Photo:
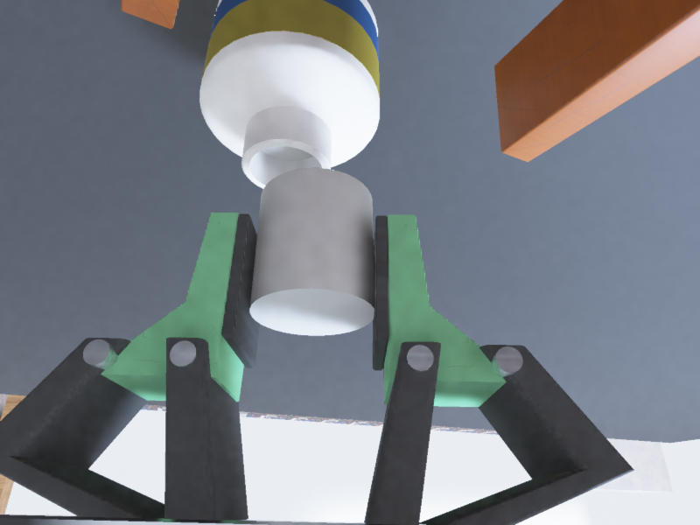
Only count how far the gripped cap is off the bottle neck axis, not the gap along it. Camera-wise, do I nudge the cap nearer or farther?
farther
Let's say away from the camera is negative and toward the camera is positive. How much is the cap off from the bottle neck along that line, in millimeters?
+5 mm
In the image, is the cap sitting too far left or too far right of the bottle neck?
Right
